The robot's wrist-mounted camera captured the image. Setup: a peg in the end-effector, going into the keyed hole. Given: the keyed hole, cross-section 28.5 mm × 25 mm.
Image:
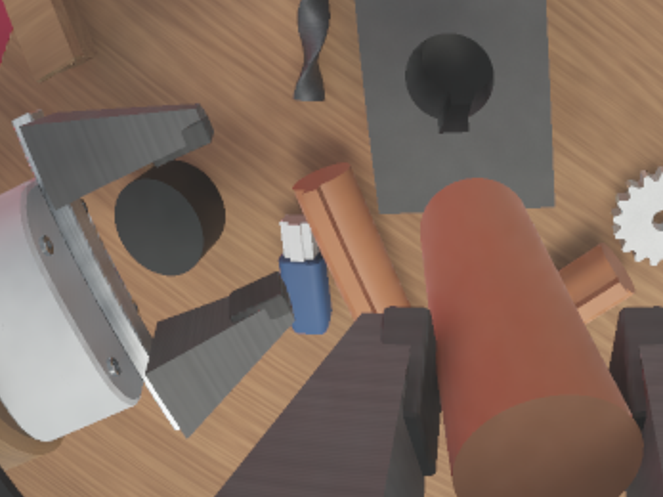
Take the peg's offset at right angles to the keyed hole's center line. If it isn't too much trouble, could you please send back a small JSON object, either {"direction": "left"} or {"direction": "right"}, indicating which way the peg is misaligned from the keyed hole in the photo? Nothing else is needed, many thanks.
{"direction": "right"}
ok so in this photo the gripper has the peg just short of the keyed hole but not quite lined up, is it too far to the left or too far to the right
too far to the right
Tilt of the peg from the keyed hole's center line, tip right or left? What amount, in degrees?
10 degrees left
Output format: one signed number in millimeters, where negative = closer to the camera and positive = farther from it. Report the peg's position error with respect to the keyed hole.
13
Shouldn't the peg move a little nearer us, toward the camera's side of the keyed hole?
Yes
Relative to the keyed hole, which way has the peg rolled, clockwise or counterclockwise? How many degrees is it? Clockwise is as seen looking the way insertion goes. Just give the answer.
3 degrees clockwise
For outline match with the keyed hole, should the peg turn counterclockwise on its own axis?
Yes
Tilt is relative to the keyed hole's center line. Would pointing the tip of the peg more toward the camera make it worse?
No
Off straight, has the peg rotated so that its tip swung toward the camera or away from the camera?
Away from the camera
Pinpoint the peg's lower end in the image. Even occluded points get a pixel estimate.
[474, 229]
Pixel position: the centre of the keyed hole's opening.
[449, 77]
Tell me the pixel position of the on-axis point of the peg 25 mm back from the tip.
[493, 290]
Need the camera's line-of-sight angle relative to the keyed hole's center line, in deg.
14
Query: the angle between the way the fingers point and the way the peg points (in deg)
25
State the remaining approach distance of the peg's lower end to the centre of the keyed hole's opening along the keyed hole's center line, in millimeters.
Hard to tell when looking along the axis: roughly 56 to 76 mm. A side view would settle it.
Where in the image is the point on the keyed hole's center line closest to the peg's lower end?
[415, 144]
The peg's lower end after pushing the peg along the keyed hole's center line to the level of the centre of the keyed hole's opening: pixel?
[489, 138]
